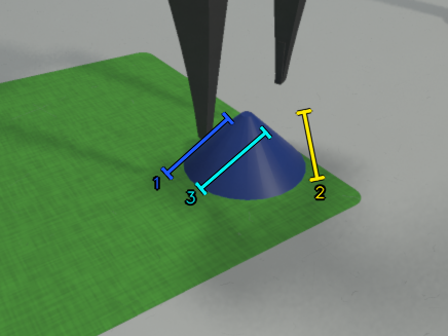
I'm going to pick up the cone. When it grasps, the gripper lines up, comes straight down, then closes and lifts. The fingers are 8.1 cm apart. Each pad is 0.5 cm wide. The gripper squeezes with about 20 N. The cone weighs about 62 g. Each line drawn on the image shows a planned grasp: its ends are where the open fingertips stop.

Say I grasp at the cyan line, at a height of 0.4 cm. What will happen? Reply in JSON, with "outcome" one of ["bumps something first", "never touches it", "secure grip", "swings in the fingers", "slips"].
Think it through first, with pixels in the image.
Open fingertips: [200, 188] and [265, 132]
Way in: clear.
The fingers overlap it by 3.2 cm from their tips.
They meet a corner or a slope.
That's too steep for friction to hold.
Answer: {"outcome": "slips"}
